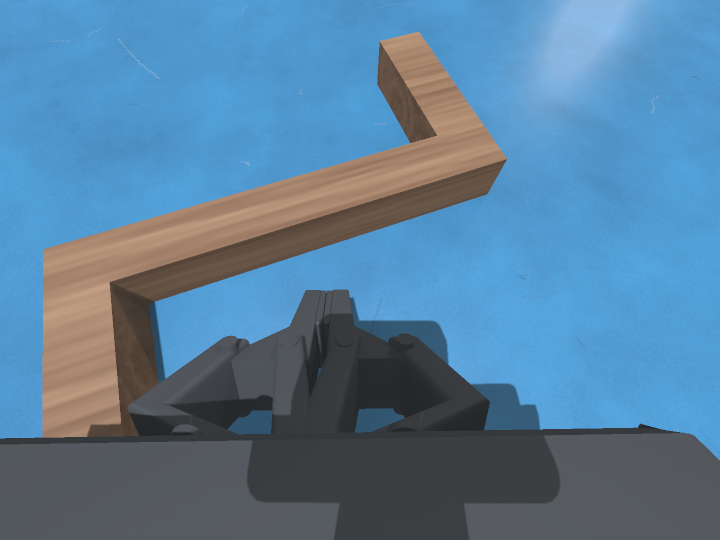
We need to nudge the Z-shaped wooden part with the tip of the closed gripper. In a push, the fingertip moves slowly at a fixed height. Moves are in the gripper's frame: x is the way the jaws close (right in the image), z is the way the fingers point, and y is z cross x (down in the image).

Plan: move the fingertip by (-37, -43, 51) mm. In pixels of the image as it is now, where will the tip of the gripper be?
(245, 160)

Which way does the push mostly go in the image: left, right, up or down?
up

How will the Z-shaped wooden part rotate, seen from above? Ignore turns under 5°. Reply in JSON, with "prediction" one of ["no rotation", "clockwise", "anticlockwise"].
{"prediction": "clockwise"}
